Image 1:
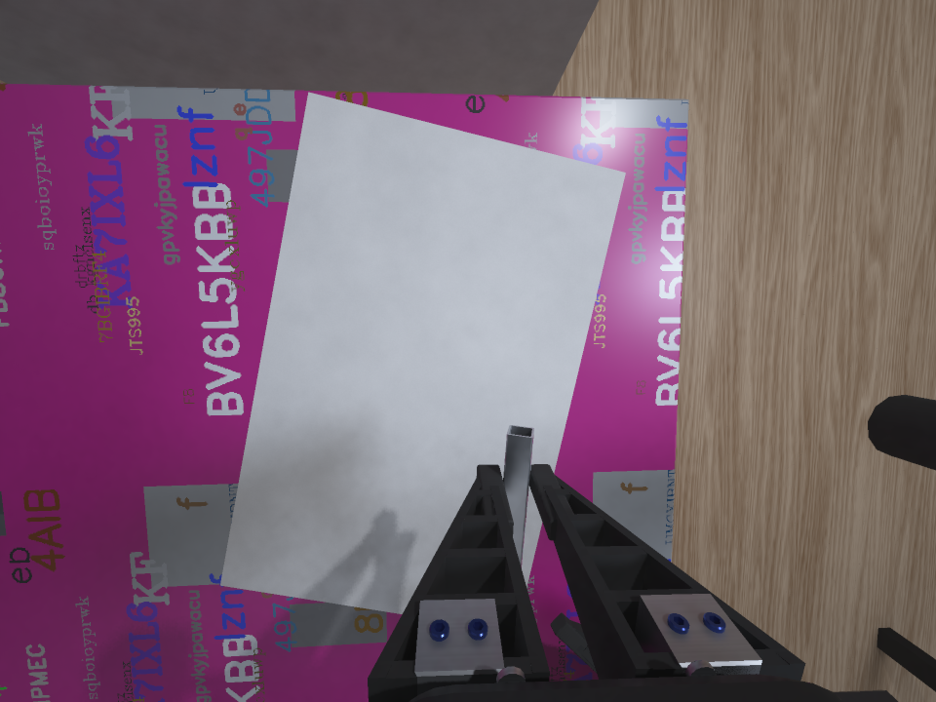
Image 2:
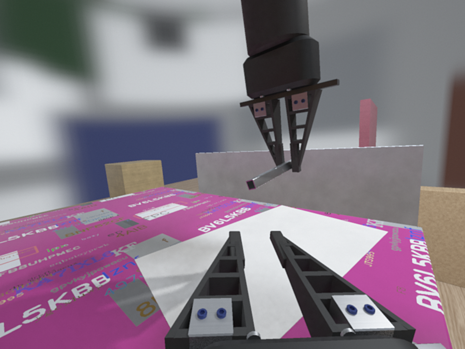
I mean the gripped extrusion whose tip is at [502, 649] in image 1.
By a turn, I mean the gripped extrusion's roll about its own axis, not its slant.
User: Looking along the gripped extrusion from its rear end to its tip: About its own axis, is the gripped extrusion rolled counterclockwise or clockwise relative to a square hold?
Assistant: Clockwise
